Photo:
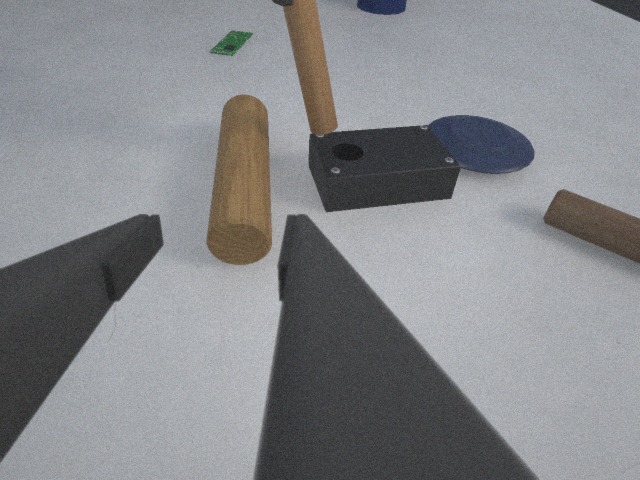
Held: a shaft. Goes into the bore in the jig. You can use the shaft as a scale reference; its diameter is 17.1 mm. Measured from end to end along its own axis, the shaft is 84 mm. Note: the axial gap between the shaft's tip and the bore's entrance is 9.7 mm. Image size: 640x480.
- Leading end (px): (324, 127)
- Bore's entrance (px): (347, 151)
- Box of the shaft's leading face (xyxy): [310, 120, 337, 134]
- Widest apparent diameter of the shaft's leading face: 28 px
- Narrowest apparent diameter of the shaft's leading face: 13 px
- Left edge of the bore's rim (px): (331, 150)
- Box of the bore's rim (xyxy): [331, 143, 363, 160]
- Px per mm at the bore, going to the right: 1.7
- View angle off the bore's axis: 59°
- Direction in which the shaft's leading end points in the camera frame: [0.19, 0.74, 0.65]
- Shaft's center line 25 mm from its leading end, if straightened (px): (326, 88)
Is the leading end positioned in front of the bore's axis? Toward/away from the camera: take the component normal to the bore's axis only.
No
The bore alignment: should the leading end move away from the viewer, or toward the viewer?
Toward
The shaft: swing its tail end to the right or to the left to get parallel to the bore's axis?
Right
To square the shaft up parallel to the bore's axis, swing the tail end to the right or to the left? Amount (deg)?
13° right
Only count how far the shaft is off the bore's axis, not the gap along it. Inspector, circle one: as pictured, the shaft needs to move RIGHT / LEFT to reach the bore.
Right
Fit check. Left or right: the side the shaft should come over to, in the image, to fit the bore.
Right
